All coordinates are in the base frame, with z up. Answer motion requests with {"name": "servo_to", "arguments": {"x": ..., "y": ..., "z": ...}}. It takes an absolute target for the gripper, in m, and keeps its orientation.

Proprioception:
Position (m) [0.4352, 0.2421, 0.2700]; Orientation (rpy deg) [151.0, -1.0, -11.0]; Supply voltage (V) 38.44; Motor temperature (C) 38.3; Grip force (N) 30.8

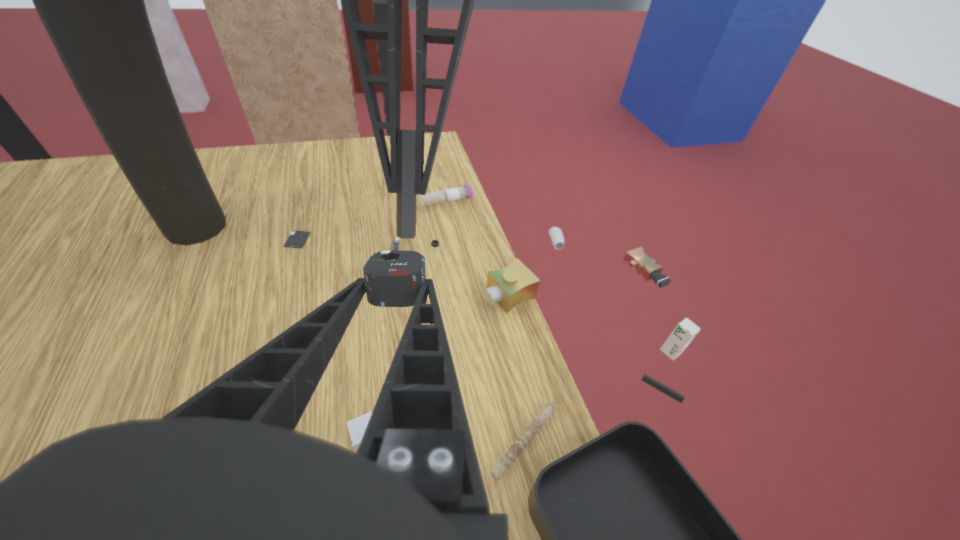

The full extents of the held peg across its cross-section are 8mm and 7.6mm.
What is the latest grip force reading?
30.8 N
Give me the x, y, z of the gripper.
[0.4352, 0.2421, 0.2700]
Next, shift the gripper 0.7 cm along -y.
{"name": "servo_to", "arguments": {"x": 0.4352, "y": 0.2351, "z": 0.2700}}
